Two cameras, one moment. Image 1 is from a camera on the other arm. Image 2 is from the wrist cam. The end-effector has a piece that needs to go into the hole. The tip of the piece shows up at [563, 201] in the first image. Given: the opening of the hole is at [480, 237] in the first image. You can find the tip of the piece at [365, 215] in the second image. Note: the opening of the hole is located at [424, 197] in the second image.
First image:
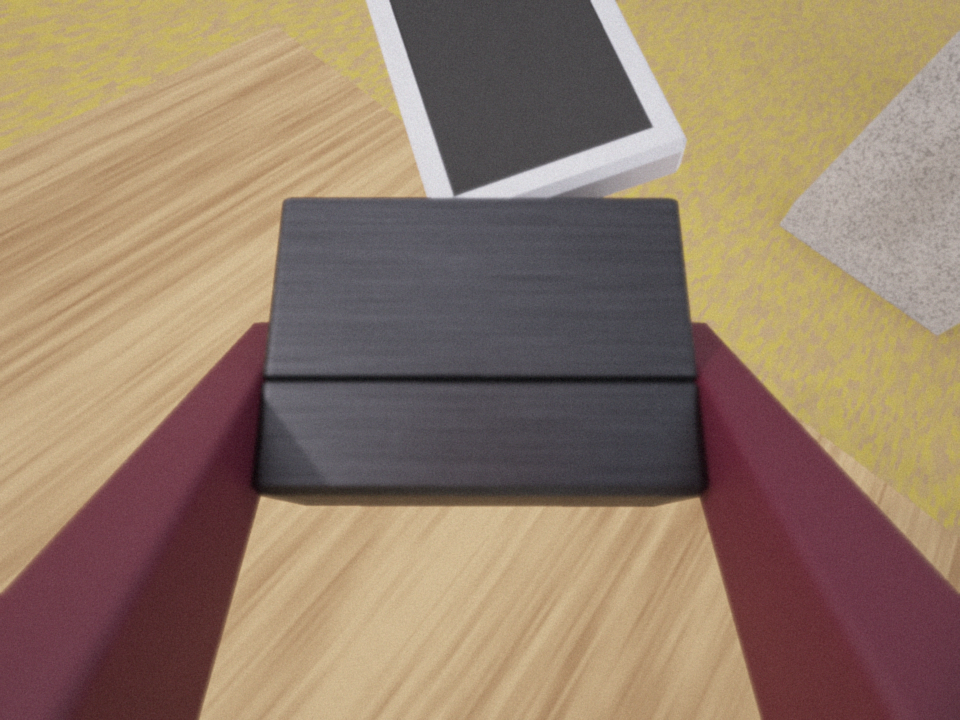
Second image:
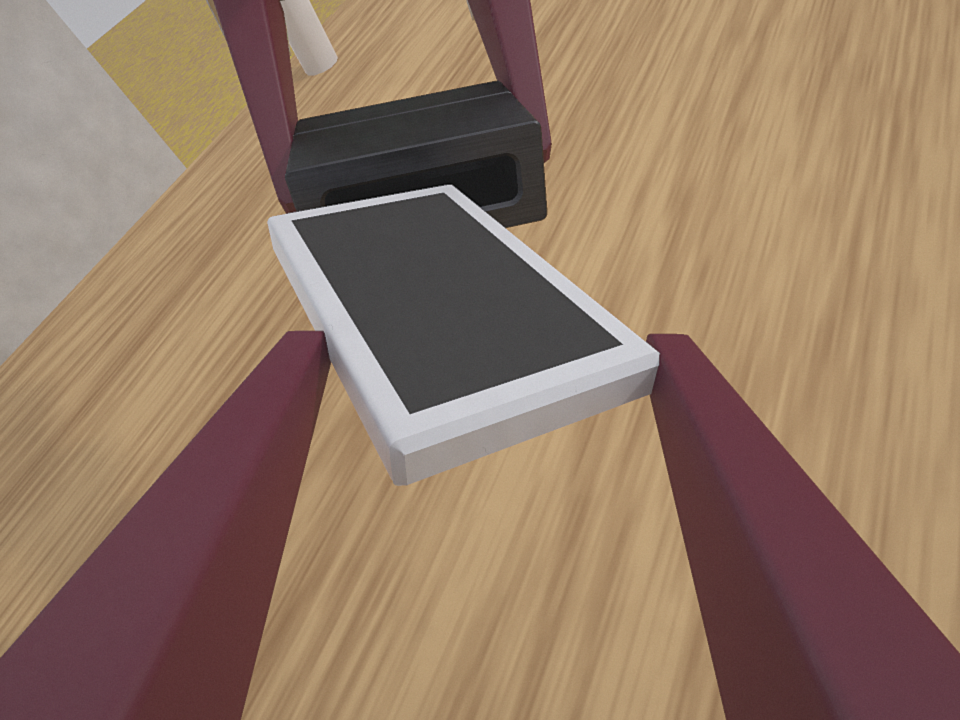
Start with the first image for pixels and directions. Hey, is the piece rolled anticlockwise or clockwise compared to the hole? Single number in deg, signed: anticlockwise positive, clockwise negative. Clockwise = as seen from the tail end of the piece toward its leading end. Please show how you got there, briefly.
Across its leading end, its midline runs from [450, 240] to [679, 162]
Matched to the hole, that would run from [447, 231] to [674, 173]
So it's rolled about 8° clockwise
Answer: -8

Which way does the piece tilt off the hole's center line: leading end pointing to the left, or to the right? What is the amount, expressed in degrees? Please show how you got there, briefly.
Leading end at [563, 201]
30 mm back along its center line: [510, 70]
If it were straight, that would be at [557, 57]
The difference has a component of 47.1 px to the left
At about 5.48 px/mm, that's 47.1 / 5.48 = 8.6 mm
Its tail end leans asin(8.6 / 30) = 17° that way, so its leading end points to the right
Answer: 17° right

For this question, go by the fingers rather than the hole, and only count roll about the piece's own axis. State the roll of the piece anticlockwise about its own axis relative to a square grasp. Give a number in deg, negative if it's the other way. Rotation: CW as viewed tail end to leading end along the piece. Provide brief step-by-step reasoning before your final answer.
Across its leading end, its midline runs from [450, 240] to [679, 162]
Square in the fingers, that would run from [449, 239] to [678, 163]
So it's rolled about 1° clockwise
Answer: -1

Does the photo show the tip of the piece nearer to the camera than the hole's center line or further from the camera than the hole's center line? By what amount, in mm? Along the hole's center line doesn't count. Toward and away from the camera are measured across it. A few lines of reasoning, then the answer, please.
The first image: leading end at [563, 201], hole at [480, 237]
The second image: leading end at [365, 215], hole at [424, 197]
Let g be the gap along the axis, d the offset away from the first image's camera, and s the offset to the right in the first image
s ≈ 14.0 mm
In the first image it looks 5.8 mm out along the axis: 0.88 g - 0.48 d + 0.04 s = 5.8
In the second image it looks 0.2 mm out along the axis: 0.38 g + 0.92 d - 0.14 s = 0.2
Solving: g = 5.9 mm, d = -0.1 mm
Answer: 0.1 mm nearer

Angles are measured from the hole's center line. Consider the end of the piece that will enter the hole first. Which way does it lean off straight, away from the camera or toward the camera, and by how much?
Toward the camera, 2°

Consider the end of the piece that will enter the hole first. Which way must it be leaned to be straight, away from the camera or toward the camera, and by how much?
Away from the camera, 2°
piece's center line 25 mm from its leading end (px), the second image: [406, 263]
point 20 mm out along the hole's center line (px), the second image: [434, 233]
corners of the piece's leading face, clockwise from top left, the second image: [272, 219], [446, 188], [446, 211], [278, 244]
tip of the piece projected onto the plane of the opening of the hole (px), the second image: [364, 205]
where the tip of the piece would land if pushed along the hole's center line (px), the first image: [564, 233]
